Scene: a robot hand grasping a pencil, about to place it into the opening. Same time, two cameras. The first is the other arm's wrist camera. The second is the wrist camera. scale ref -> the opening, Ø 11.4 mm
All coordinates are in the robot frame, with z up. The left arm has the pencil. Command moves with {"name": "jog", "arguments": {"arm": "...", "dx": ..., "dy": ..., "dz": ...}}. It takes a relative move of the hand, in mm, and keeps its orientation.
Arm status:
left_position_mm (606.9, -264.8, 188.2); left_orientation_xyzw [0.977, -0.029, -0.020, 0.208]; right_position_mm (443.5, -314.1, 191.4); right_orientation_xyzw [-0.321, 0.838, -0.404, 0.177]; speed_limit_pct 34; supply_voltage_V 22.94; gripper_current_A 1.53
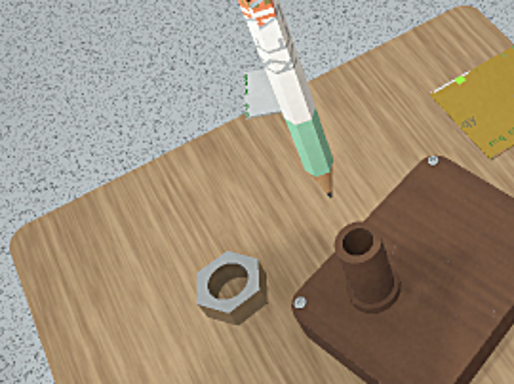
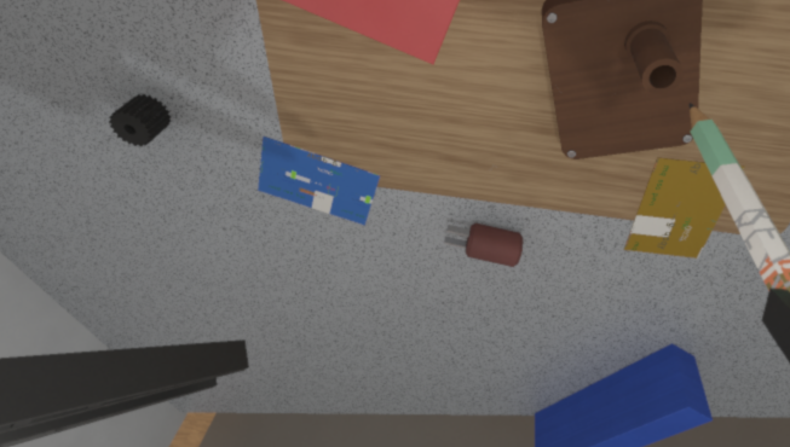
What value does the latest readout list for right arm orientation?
[-0.321, 0.838, -0.404, 0.177]

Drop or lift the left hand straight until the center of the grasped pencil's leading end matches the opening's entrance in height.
{"name": "jog", "arguments": {"arm": "left", "dx": 0.0, "dy": 0.0, "dz": -27.4}}
